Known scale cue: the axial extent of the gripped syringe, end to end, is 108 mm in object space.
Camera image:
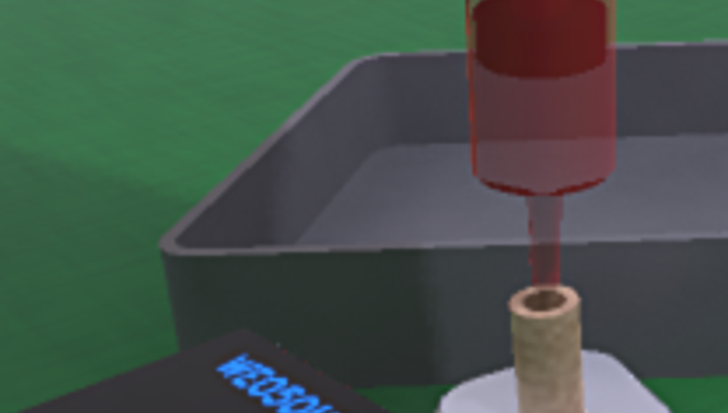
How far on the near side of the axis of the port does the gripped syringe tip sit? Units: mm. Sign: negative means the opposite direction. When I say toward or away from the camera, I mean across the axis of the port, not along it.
-0.2
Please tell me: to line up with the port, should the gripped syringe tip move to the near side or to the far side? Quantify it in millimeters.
near side, 0.2 mm
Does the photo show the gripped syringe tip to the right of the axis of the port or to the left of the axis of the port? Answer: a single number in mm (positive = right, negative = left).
0.4
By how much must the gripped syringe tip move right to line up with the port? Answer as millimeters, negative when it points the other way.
-0.4
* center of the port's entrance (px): [544, 301]
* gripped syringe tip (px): [545, 282]
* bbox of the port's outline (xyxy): [521, 290, 566, 311]
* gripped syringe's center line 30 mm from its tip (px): [541, 74]
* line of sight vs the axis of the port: 62 deg
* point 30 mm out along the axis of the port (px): [529, 91]
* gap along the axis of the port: 2.6 mm
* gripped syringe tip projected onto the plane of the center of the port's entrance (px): [547, 300]
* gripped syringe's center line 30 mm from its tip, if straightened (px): [531, 71]
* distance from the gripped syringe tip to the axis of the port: 0.4 mm
